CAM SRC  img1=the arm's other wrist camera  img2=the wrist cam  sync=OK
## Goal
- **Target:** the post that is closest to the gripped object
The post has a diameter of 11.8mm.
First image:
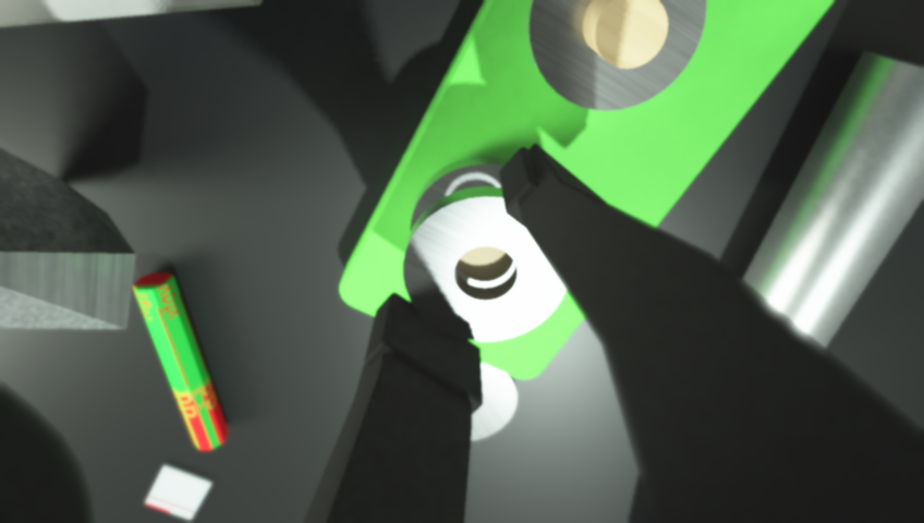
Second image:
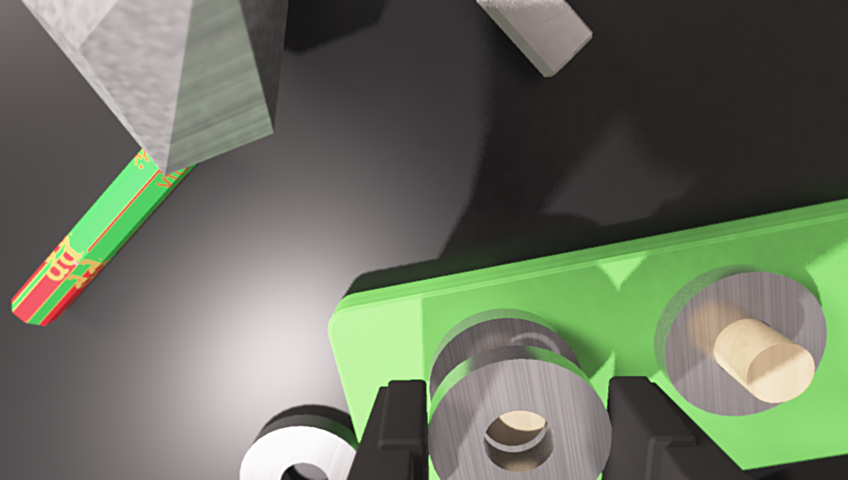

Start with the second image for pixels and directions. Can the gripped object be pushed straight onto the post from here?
Yes. It's lined up and straight, so slide it straight on.

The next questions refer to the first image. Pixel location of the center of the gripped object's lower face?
[485, 260]

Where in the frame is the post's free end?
[485, 257]

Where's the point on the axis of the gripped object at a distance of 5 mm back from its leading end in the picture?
[485, 273]

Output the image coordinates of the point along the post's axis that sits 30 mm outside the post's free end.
[491, 350]

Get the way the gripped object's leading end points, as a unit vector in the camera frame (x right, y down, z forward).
[0.00, -0.49, 0.87]

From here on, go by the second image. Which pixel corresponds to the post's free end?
[513, 418]

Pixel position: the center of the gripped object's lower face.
[514, 423]

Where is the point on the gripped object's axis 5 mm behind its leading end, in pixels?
[518, 441]

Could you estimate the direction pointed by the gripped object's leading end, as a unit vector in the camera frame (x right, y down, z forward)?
[0.02, -0.25, 0.97]

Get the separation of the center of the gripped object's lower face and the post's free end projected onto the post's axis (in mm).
1

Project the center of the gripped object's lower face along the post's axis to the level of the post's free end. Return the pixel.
[513, 418]

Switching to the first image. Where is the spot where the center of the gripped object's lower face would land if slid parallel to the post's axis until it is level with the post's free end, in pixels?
[484, 257]
